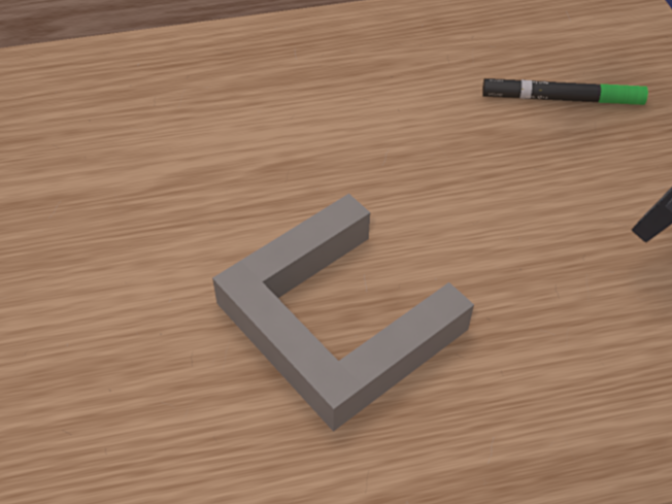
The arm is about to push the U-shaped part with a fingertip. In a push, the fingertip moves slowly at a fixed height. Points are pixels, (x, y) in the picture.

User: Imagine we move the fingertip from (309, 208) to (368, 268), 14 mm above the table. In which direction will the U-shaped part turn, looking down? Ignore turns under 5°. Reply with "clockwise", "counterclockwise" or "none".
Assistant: clockwise
